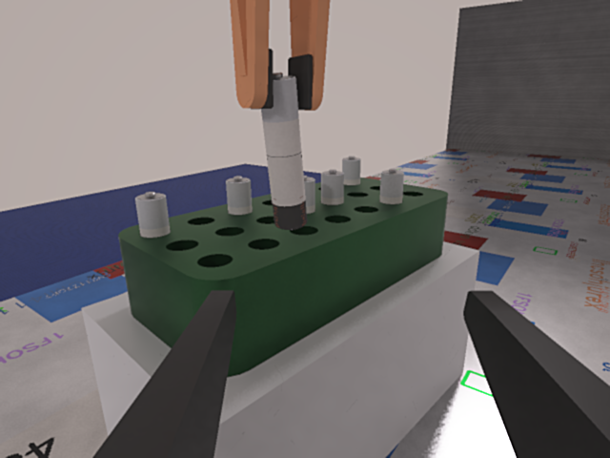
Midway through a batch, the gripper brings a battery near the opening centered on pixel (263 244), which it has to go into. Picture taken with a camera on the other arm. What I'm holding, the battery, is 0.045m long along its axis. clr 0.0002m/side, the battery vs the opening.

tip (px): (291, 223)
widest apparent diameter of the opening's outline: 32 px
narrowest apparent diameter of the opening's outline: 11 px
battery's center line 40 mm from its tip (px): (278, 93)
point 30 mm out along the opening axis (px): (259, 156)
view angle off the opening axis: 70°
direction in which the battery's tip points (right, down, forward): [0.08, 0.90, 0.42]
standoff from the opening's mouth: 9 mm
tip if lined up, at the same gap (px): (262, 217)
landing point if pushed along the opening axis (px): (291, 251)
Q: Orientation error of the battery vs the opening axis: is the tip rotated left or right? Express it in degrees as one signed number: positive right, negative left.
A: 4
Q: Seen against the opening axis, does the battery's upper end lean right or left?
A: left
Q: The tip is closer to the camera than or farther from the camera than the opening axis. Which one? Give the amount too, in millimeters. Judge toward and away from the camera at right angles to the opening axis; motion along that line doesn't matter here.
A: closer, 8 mm
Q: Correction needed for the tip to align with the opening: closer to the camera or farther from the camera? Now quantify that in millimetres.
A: farther, 8 mm
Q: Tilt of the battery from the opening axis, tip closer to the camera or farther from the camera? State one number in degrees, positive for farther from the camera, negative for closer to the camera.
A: 6
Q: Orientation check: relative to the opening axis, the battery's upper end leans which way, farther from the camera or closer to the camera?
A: closer
